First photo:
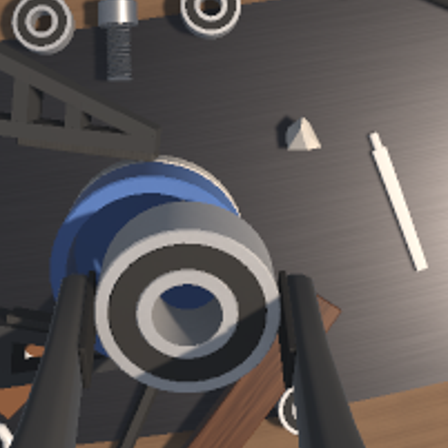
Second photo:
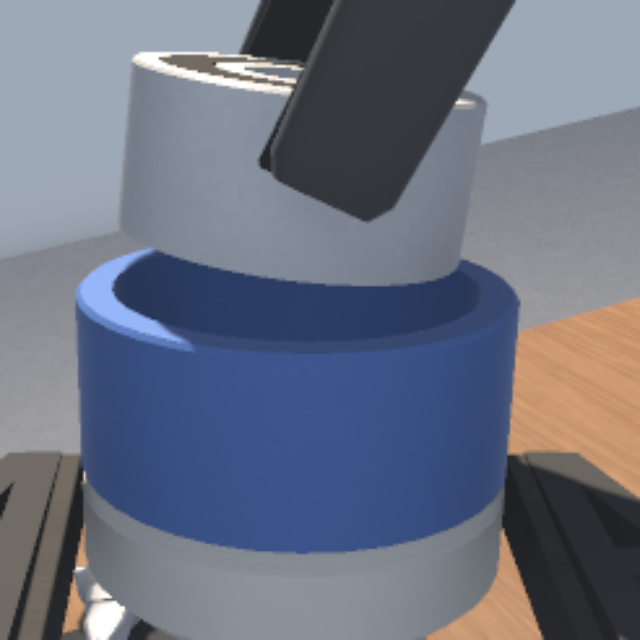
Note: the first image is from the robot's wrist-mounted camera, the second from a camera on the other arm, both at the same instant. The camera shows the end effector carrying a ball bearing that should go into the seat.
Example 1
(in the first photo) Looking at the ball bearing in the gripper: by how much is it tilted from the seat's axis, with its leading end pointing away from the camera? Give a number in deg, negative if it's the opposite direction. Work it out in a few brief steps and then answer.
If it were straight, the ball bearing would be seen about 18° from end-on
It's seen about 24° from end-on
Its back end leans 24 - 18 = 6° away from the camera, so its leading end points toward the camera
=> -6

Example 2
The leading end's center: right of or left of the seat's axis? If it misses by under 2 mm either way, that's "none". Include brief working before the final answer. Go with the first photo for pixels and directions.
Leading end at (187, 280), seat at (151, 275)
Gap along the axis ≈ 2.4 mm
Pushed straight in, it lands at (187, 276)
Its miss has a component of 35.7 px right
Scale that way ≈ 5.98 px/mm
Offset = 35.7 / 5.98 = 6.0 mm
=> right
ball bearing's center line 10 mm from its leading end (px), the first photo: (187, 306)
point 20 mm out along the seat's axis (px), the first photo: (147, 315)
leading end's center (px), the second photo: (287, 236)
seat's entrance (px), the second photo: (295, 283)
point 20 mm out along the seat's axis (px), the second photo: (301, 21)
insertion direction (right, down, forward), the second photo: [0.00, 0.96, 0.29]
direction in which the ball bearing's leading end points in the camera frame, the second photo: [-0.11, 0.95, 0.29]
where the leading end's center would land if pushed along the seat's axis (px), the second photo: (287, 264)

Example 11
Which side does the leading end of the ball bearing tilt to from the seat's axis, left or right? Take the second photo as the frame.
left

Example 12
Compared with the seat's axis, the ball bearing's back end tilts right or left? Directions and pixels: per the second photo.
right

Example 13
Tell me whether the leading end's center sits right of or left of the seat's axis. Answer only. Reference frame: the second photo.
left

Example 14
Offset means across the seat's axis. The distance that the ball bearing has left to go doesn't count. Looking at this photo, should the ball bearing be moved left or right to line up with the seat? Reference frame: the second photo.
It should be moved right.
